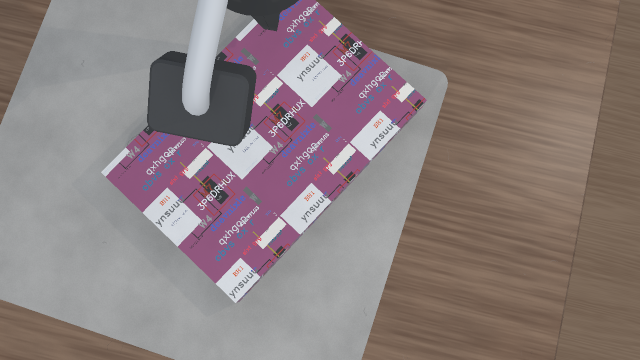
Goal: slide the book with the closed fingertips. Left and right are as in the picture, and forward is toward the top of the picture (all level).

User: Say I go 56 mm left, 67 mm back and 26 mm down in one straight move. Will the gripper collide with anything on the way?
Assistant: No
